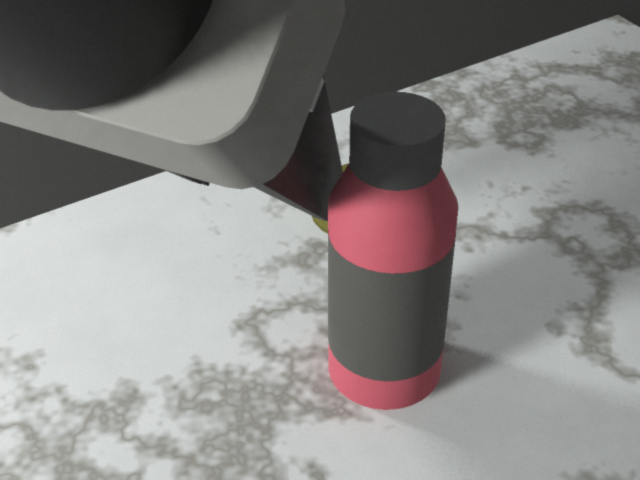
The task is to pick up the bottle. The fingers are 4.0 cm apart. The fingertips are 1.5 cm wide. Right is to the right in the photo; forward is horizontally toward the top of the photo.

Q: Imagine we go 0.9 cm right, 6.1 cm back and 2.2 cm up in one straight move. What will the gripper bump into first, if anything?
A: The bottle
